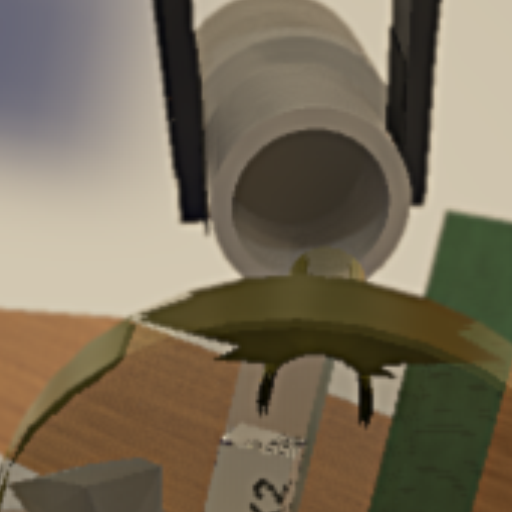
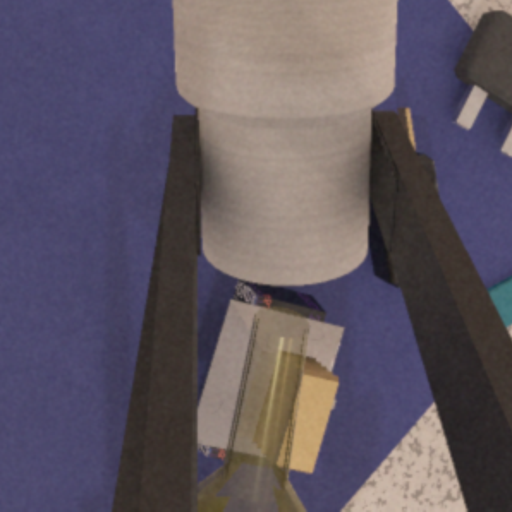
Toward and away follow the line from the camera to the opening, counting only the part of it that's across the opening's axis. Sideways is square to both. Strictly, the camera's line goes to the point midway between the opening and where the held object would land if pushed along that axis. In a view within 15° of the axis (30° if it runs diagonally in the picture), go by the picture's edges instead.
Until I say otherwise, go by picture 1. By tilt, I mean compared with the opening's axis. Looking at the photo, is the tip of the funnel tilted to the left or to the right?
To the right.
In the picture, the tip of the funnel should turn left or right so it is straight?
left
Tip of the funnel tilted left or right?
Right
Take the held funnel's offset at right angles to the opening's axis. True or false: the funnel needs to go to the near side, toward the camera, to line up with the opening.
True
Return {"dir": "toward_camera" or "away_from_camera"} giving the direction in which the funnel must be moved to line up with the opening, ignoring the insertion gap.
{"dir": "toward_camera"}
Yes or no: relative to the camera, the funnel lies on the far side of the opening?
Yes
